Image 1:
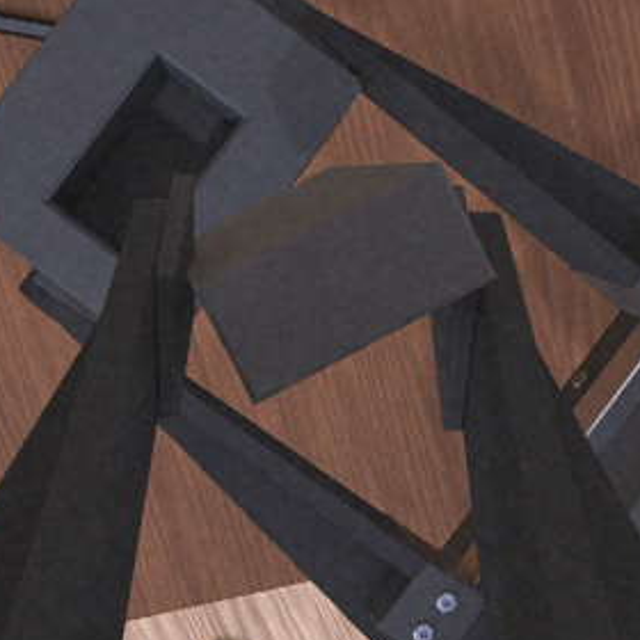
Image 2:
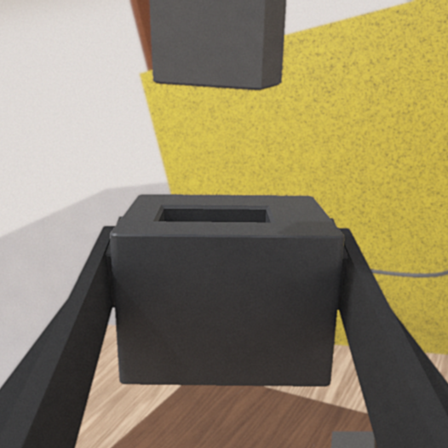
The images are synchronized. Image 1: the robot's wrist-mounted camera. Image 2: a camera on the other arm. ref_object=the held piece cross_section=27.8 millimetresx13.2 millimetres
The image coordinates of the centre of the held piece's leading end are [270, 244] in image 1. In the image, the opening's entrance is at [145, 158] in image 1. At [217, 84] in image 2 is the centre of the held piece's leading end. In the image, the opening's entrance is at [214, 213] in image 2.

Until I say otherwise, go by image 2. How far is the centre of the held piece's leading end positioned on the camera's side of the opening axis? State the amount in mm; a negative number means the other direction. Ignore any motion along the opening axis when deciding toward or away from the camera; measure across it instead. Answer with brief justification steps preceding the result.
Tip at [217, 84], opening at [214, 213]
Gap along the axis ≈ 38.6 mm
Pushed straight in, it lands at [216, 239]
Its miss has a component of 25.7 px closer to the camera
Scale that way ≈ 0.92 px/mm
Offset = 25.7 / 0.92 = 27.9 mm
=> 27.9
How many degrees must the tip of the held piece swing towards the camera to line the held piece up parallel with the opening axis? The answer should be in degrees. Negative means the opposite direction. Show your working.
If it were straight, the held piece would be seen about 90° from end-on
It's seen about 84° from end-on
Its back end leans 90 - 84 = 6° closer to the camera, so its tip points farther from the camera
=> 6
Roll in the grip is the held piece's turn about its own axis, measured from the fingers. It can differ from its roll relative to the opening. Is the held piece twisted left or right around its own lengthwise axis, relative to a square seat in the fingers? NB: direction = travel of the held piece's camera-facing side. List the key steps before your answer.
Across its tip, its midline runs from [169, 81] to [269, 88]
Square in the fingers, that would run from [188, 79] to [251, 90]
So it's rolled about 29° right
=> right
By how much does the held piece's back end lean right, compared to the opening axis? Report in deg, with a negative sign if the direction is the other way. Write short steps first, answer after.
Tip at [217, 84]
10 mm back along its center line: [217, 39]
If it were straight, that would be at [217, 39]
The difference has a component of 0.1 px right
At about 4.31 px/mm, that's 0.1 / 4.31 = 0.0 mm
Its back end leans asin(0.0 / 10) = 0° that way
=> 0
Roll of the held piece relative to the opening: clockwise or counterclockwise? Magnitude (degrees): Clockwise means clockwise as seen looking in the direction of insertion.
26° clockwise
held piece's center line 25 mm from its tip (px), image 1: [287, 252]
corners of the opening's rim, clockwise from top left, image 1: [158, 52], [243, 117], [133, 264], [47, 200]
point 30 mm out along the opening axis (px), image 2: [215, 114]
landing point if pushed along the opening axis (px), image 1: [268, 246]
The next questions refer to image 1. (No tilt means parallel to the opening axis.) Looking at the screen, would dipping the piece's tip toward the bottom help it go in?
Yes
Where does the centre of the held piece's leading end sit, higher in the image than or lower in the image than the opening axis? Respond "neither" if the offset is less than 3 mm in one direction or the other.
lower
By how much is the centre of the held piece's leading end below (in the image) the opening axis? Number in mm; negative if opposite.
16.3
